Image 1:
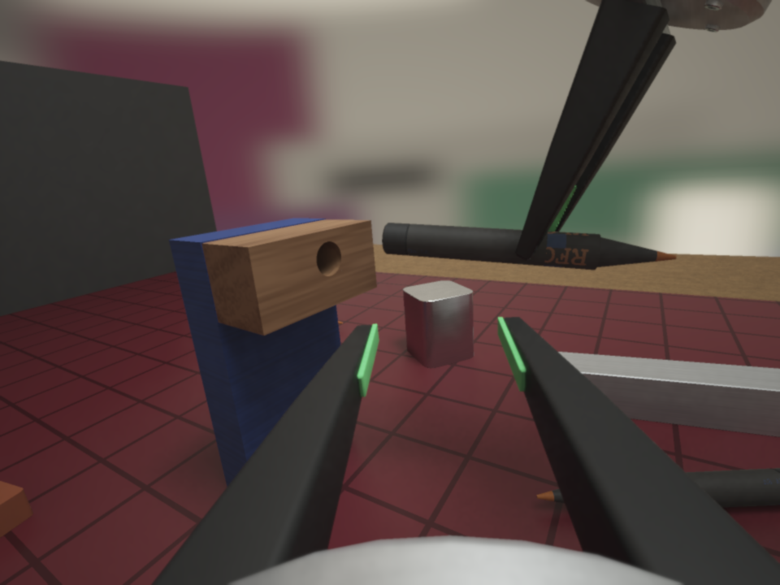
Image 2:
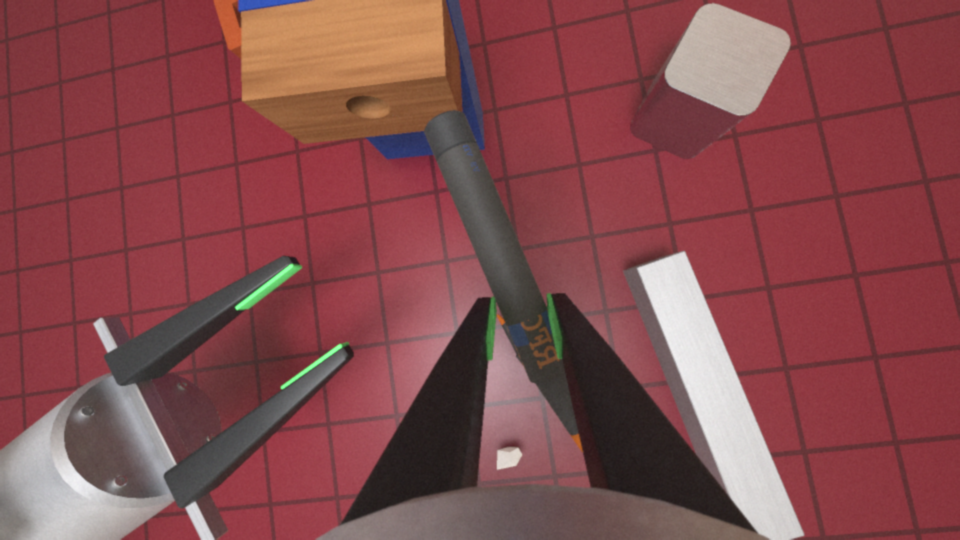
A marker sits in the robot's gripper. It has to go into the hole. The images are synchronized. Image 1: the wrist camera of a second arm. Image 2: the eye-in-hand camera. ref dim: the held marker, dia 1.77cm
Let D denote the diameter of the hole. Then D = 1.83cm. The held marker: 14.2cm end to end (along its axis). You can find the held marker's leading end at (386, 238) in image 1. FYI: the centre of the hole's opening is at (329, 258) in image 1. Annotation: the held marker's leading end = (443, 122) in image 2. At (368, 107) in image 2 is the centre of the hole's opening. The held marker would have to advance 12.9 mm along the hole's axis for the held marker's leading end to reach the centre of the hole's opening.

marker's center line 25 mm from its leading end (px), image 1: (429, 241)
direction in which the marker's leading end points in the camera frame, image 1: [-0.96, -0.10, 0.28]
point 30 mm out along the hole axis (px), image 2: (370, 176)
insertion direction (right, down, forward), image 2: [-0.05, -1.00, 0.07]
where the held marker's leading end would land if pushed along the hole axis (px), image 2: (442, 91)
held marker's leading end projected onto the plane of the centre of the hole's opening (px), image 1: (368, 237)
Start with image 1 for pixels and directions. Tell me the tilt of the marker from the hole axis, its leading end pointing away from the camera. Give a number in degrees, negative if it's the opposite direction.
-20
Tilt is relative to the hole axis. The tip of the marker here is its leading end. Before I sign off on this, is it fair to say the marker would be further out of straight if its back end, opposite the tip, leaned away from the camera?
Yes
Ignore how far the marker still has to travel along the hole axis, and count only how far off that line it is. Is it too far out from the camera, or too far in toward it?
Too far out from the camera, 31.3 mm.
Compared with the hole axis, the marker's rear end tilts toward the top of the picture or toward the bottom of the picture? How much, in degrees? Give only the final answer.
0 degrees
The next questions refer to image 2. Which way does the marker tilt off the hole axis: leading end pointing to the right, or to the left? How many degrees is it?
20 degrees left
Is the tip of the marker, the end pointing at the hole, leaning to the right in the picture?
No
